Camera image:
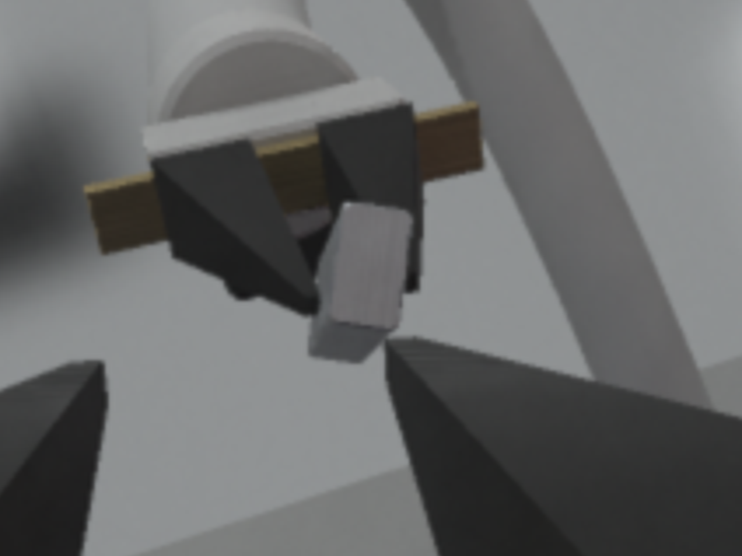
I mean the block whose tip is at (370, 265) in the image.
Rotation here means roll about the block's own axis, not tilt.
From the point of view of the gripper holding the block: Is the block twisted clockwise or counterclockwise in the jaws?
counterclockwise
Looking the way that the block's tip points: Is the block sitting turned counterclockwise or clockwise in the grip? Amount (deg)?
counterclockwise, 21.9°
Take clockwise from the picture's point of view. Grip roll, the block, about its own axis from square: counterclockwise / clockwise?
clockwise
